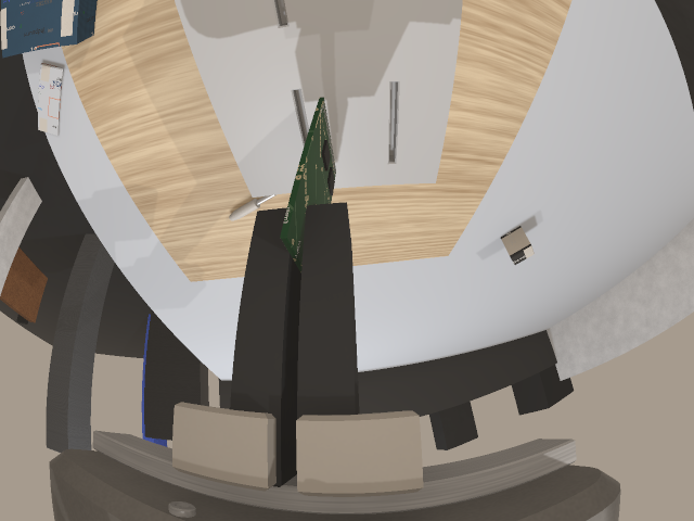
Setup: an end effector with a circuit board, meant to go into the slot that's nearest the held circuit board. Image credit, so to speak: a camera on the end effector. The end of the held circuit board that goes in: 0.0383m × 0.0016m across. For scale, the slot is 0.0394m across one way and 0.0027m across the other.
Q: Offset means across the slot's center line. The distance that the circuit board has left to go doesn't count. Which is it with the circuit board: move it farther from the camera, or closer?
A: Move it farther from the camera, 1.9 mm.
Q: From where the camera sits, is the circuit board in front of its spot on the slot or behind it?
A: in front
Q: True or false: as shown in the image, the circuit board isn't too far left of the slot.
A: True
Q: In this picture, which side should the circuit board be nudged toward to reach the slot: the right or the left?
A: It should be nudged toward the left.
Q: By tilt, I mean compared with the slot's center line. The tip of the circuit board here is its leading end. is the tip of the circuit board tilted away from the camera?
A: no
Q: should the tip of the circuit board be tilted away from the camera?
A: yes
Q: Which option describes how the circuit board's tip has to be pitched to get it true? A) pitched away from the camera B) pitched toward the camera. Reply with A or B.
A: A
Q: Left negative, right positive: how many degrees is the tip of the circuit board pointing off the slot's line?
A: 6°
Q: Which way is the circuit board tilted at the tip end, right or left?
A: Right
